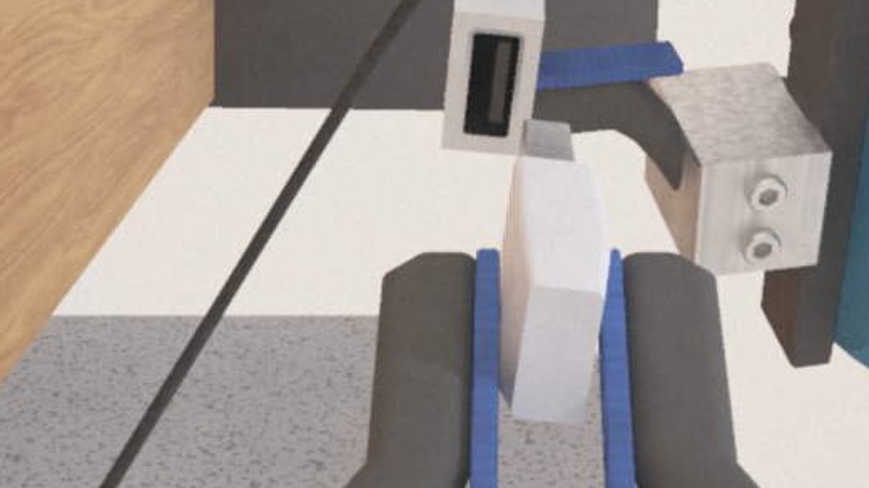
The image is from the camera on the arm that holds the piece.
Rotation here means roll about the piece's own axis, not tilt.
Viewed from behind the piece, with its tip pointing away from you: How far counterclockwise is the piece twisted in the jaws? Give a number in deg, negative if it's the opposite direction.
-8
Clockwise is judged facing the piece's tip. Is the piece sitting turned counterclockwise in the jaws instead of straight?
Yes
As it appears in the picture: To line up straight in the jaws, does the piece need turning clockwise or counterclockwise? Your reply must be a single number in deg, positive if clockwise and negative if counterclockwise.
-8
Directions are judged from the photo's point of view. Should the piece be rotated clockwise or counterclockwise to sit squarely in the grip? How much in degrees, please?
8° counterclockwise
